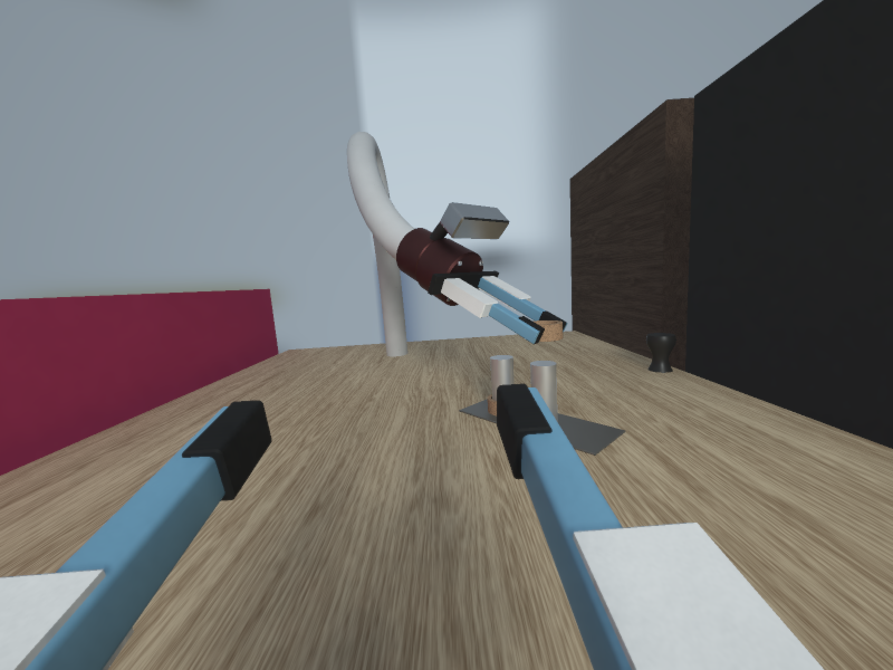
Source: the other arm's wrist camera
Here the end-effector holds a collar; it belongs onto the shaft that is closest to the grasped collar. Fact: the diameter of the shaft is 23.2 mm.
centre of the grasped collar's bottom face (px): [543, 338]
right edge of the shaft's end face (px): [556, 363]
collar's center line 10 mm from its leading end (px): [543, 327]
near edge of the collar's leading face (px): [543, 341]
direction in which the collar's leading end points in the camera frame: [0.07, 0.99, 0.15]
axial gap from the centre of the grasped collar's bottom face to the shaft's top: 23.2 mm
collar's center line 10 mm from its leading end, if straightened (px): [543, 327]
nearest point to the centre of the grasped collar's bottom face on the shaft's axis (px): [542, 338]
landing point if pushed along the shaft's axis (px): [544, 363]
